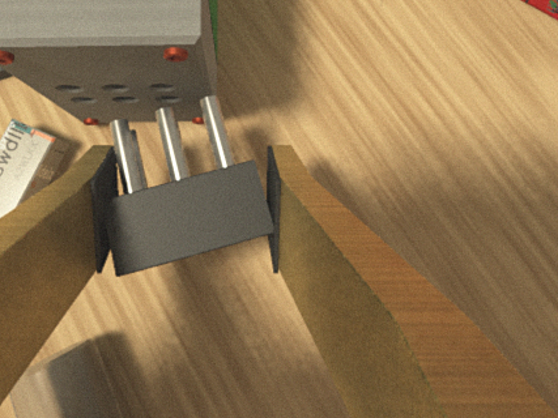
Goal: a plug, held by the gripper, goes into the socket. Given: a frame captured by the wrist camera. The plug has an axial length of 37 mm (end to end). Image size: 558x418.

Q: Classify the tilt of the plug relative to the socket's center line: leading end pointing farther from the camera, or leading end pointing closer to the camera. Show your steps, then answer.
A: If it were straight, the plug would be seen about 78° from end-on
It's seen about 74° from end-on
Its tail end leans 78 - 74 = 4° closer to the camera, so its leading end points farther from the camera
=> Farther
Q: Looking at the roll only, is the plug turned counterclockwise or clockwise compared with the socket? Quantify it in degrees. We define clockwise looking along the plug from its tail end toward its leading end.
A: Clockwise, 2 degrees
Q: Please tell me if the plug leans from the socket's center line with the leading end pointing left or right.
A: Left
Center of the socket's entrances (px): (120, 94)
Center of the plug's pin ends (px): (166, 116)
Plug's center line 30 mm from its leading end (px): (193, 227)
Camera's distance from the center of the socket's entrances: 13.7 cm
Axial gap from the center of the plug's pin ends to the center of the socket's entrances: 5.7 mm
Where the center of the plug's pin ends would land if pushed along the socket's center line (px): (167, 96)
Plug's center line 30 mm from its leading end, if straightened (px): (163, 231)
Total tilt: 15 degrees
